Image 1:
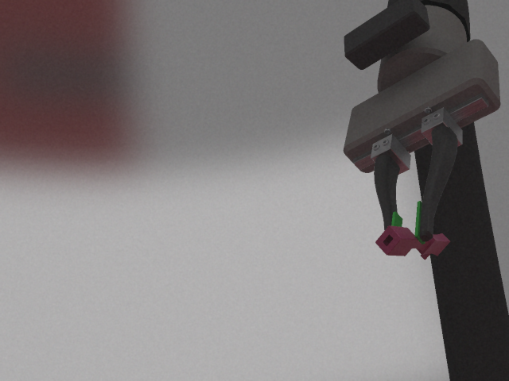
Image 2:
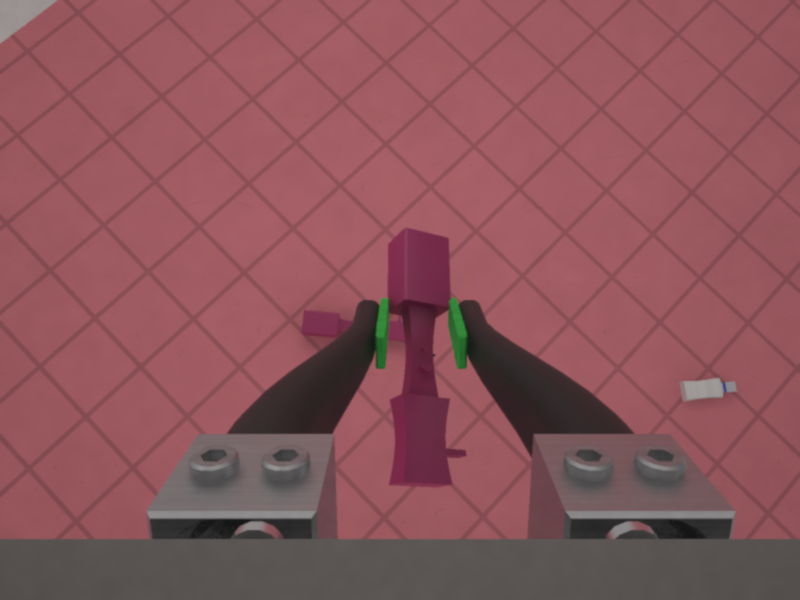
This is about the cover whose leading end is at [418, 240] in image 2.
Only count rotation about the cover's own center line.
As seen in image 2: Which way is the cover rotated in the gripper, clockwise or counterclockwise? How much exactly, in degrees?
clockwise, 27°

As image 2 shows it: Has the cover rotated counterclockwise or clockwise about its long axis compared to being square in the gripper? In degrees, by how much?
clockwise, 27°

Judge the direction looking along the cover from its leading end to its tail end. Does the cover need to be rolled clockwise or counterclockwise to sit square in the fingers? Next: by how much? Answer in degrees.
clockwise, 27°

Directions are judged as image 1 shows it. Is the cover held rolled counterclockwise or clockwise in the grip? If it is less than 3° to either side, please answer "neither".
counterclockwise
